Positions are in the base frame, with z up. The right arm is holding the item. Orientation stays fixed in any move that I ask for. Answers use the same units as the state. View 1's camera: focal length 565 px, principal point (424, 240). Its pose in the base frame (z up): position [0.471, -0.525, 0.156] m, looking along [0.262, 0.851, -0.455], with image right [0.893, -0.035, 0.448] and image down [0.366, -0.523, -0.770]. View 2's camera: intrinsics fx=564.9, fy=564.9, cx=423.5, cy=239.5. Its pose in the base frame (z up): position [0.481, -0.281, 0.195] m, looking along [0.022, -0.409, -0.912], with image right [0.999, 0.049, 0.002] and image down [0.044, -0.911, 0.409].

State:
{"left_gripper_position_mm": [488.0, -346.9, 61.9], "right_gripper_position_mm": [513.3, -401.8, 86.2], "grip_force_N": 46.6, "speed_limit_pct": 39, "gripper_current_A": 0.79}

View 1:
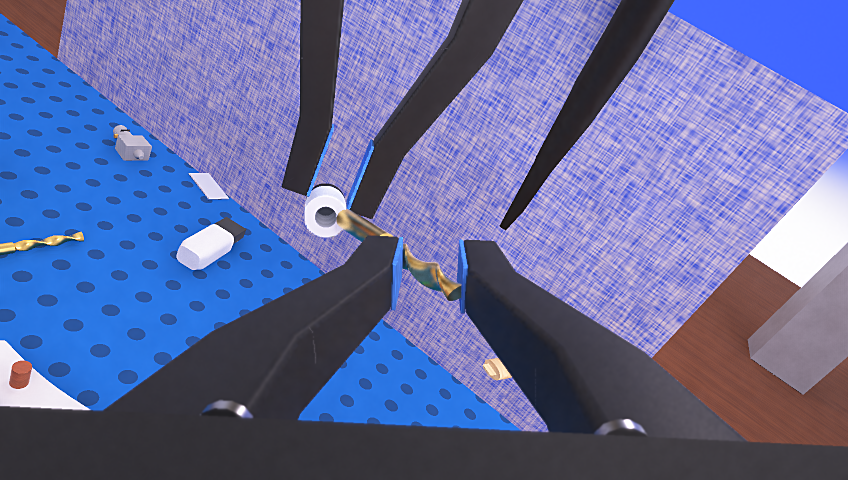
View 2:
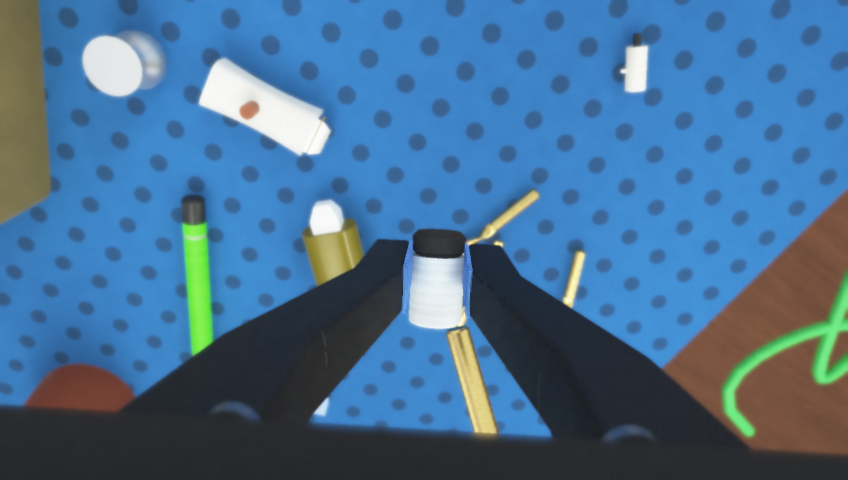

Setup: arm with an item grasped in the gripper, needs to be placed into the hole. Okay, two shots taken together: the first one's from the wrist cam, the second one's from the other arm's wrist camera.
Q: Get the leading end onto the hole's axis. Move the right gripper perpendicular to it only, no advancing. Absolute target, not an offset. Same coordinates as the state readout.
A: [507.5, -402.5, 84.1]
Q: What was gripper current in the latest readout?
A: 0.79 A
